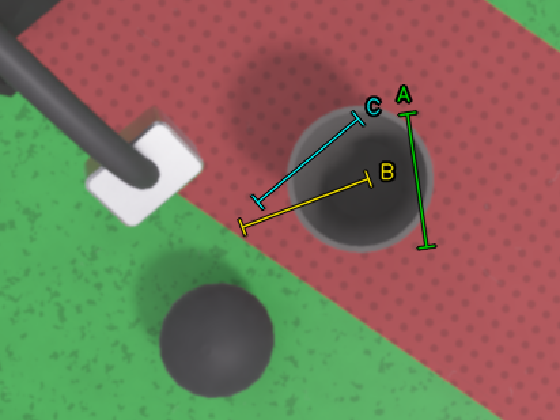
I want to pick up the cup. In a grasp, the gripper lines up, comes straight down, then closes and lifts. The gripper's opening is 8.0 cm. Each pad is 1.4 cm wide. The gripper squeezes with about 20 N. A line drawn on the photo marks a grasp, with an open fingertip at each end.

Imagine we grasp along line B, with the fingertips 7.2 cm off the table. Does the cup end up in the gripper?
Yes
